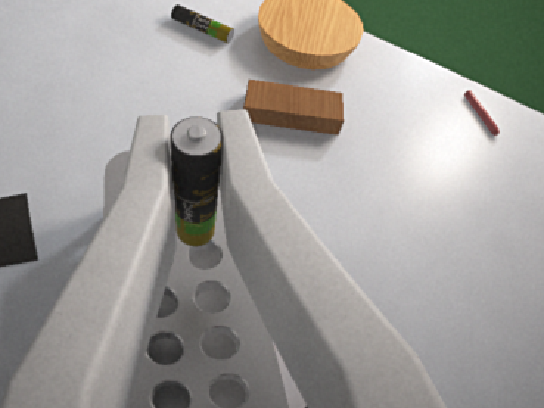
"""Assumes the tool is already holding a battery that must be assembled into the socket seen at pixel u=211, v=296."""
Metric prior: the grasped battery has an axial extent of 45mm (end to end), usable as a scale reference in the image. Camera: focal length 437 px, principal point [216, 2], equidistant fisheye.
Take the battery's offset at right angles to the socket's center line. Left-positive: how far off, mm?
6 mm
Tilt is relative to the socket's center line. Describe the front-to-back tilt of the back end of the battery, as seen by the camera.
Leaning toward the camera
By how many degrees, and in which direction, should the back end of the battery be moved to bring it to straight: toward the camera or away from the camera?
4°, away from the camera
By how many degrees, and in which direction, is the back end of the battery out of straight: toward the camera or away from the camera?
4°, toward the camera
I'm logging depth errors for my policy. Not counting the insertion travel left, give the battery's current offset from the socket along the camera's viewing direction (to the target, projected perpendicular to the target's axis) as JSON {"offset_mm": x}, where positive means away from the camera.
{"offset_mm": 8}
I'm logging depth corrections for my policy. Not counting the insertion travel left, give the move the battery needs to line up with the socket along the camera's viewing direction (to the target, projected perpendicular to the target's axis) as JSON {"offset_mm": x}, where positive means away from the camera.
{"offset_mm": -8}
